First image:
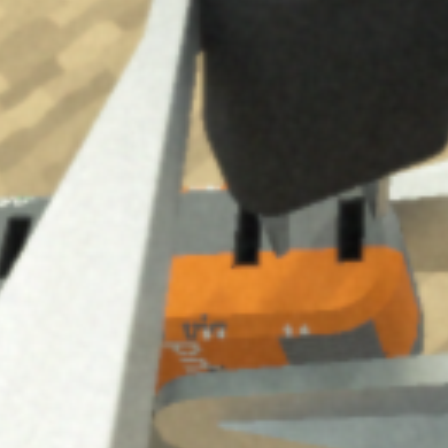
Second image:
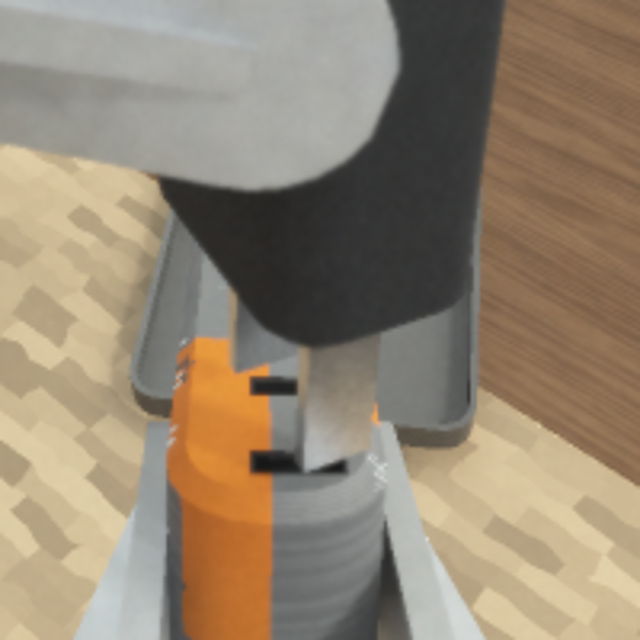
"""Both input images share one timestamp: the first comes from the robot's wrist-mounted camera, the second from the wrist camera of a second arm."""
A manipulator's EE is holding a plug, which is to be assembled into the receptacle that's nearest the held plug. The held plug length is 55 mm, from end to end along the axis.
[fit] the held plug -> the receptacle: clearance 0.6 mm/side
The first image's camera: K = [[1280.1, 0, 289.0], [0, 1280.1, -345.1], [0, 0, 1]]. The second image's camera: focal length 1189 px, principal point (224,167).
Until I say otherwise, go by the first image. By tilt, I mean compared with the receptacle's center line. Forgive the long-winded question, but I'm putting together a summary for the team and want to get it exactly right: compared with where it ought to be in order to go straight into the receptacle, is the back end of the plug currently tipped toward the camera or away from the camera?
Toward
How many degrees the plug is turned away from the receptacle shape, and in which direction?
26.1° counterclockwise
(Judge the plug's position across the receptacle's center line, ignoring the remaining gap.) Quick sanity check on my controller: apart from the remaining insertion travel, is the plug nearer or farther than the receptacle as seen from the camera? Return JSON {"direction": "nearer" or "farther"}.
{"direction": "nearer"}
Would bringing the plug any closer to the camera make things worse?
Yes
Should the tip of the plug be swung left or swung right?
It should be swung right.
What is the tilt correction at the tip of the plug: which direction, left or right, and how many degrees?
Right, 12.2°
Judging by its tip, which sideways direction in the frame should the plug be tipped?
Right
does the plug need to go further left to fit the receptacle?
yes
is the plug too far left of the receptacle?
no
